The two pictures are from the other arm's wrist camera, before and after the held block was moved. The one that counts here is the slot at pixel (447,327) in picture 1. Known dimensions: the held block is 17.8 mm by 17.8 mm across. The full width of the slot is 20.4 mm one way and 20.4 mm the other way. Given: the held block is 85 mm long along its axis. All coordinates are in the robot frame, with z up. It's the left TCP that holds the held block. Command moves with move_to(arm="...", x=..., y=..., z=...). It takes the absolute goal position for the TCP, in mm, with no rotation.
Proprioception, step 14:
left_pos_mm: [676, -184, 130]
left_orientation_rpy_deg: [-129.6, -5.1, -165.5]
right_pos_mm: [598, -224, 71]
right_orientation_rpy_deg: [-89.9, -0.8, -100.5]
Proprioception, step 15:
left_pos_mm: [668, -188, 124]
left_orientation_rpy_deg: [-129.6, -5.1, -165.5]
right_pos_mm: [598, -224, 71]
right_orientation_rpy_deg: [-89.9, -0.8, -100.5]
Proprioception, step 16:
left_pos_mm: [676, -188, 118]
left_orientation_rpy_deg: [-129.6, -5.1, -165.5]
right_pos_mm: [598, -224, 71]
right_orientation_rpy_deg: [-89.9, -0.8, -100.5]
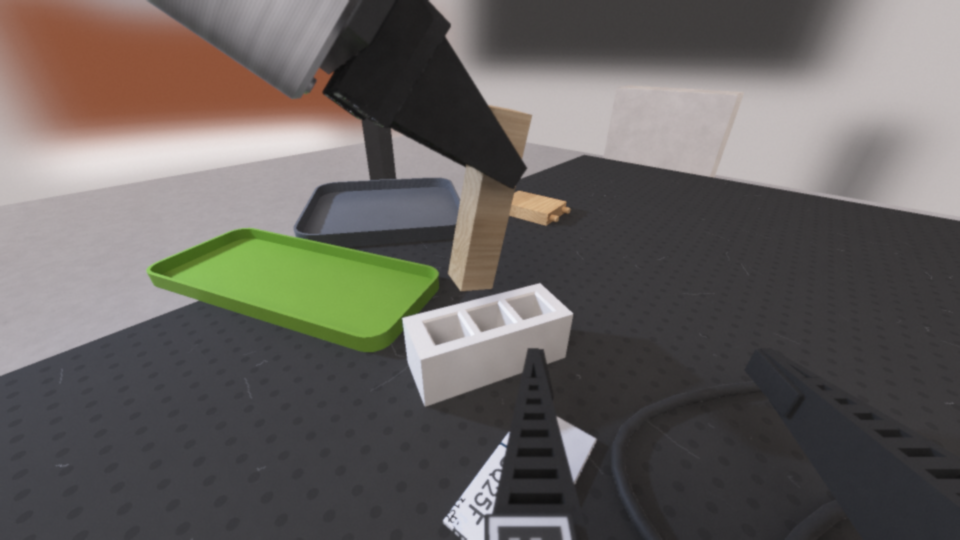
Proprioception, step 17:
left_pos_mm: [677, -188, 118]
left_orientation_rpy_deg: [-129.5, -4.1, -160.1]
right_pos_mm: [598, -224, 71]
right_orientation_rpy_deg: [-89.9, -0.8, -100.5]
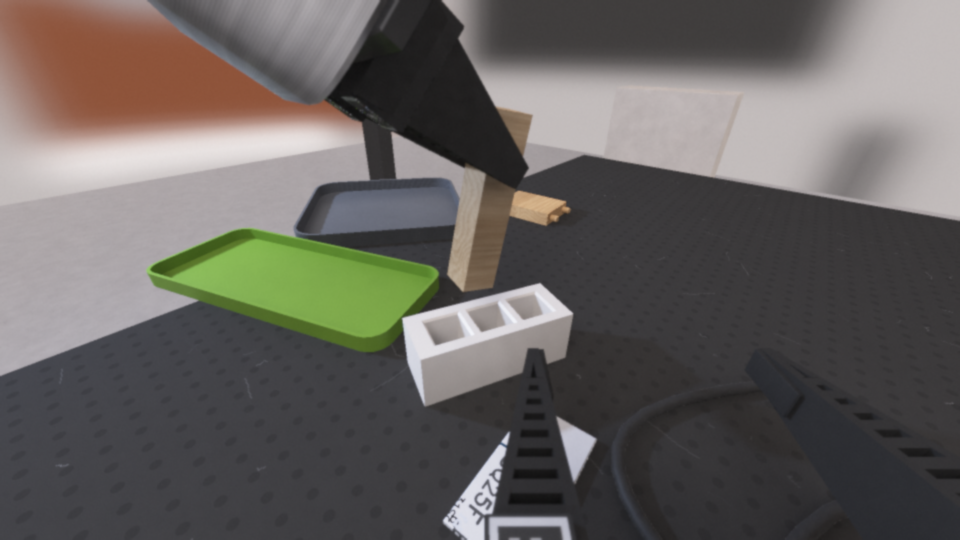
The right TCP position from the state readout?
[598, -224, 71]

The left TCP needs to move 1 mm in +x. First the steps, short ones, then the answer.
Now at [677, -188, 118]
Move by [1, 0, 0]
x: 677 + 1 = 678
y: -188 + 0 = -188
z: 118 + 0 = 118
Answer: move_to(arm="left", x=678, y=-188, z=118)
